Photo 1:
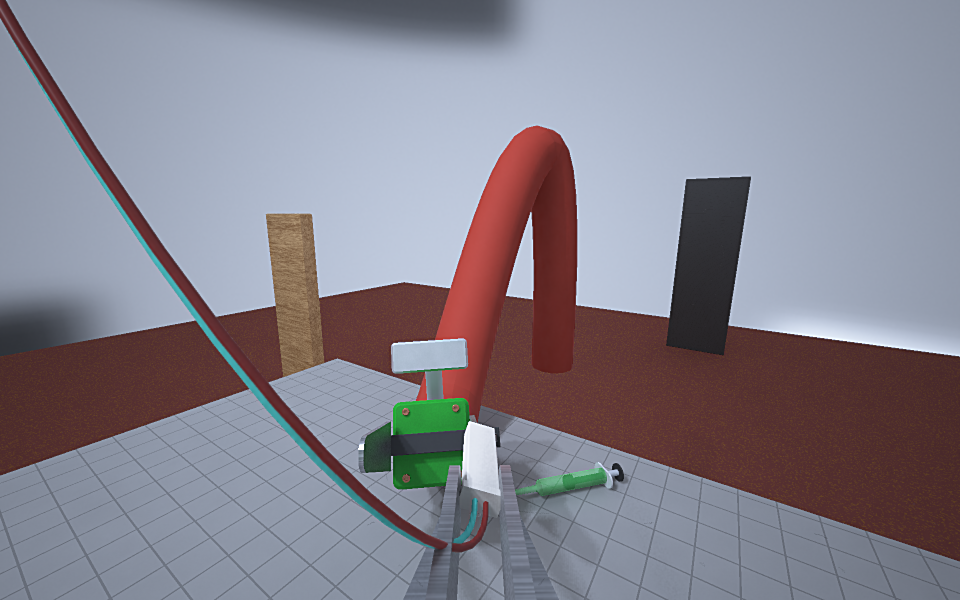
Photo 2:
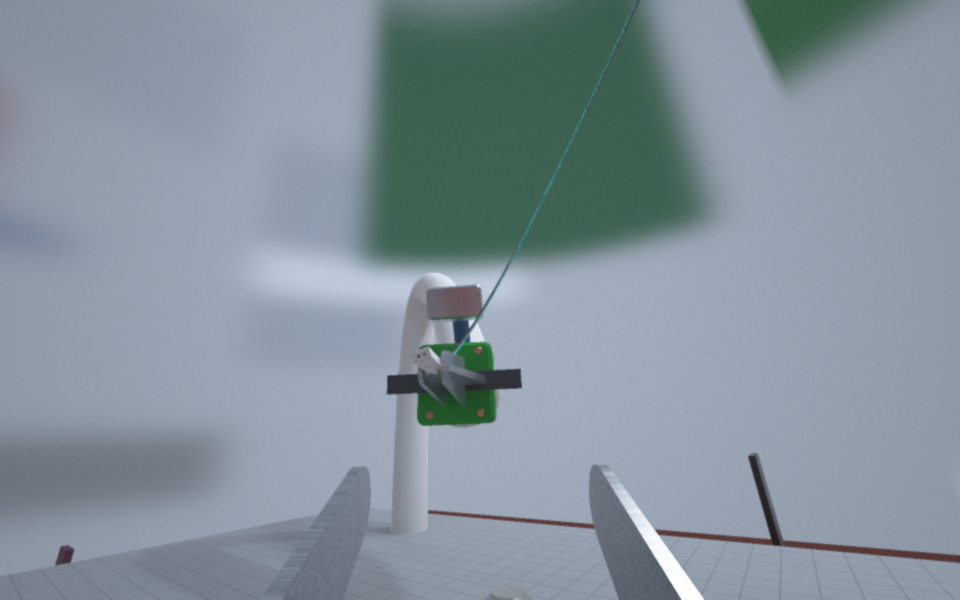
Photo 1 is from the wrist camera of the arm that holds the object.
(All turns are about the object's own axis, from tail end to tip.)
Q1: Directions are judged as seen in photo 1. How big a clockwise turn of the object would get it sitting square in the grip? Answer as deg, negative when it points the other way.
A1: -18.4
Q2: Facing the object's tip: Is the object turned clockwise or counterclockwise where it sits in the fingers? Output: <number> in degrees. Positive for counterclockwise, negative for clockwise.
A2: 18.4
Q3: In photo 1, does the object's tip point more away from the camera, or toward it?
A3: Away
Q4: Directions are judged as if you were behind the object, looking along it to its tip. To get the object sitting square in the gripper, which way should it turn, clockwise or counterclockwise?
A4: Counterclockwise
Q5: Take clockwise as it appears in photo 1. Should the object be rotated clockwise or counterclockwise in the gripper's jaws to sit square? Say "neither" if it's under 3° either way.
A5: Counterclockwise
